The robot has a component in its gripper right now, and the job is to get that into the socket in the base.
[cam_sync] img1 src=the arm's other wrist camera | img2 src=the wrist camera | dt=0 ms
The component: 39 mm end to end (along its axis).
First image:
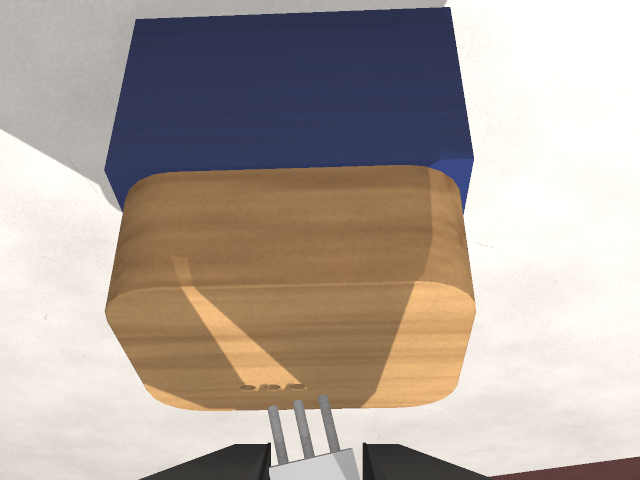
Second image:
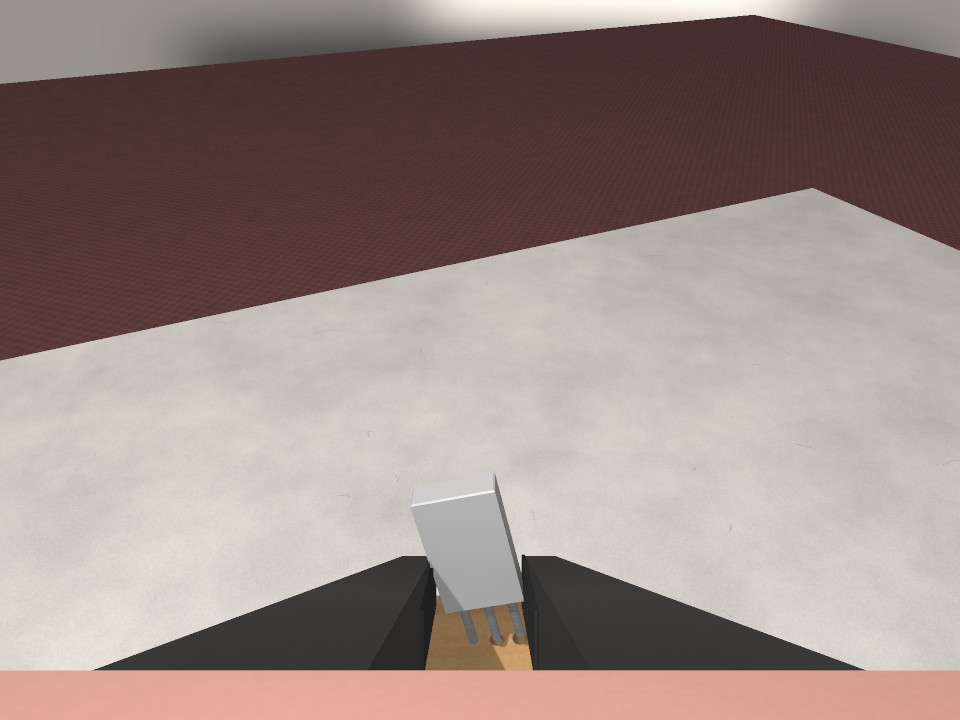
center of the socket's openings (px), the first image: (272, 388)
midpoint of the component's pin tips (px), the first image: (297, 401)
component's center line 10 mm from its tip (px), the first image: (308, 452)
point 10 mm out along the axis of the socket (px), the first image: (271, 435)
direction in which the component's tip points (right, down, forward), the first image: [-0.22, -0.88, 0.42]
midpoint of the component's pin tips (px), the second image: (497, 637)
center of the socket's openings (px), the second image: (519, 637)
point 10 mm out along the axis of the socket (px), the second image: (521, 609)
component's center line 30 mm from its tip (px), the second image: (464, 527)
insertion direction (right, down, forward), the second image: [0.00, 0.82, 0.57]
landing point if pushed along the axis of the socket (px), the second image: (496, 647)
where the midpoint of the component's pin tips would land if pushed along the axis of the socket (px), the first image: (297, 382)
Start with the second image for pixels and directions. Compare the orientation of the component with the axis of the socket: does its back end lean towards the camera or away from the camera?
away
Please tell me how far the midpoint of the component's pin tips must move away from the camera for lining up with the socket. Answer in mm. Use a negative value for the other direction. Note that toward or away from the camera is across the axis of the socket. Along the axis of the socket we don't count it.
+2.9
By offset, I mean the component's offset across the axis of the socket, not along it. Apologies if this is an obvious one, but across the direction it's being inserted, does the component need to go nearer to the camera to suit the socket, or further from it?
further
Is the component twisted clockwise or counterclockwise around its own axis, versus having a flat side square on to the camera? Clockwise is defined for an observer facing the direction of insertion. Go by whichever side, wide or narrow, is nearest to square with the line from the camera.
clockwise
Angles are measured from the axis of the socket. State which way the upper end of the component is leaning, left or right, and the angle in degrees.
Left, 14 degrees
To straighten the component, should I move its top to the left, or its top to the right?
Top to the right
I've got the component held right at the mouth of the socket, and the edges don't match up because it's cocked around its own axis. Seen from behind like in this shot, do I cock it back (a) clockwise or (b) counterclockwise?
b
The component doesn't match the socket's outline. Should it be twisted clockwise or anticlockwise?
anticlockwise
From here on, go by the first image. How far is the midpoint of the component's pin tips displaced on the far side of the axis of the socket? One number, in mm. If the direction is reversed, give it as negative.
-2.7
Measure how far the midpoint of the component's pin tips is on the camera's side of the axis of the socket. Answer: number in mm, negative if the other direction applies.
+2.7
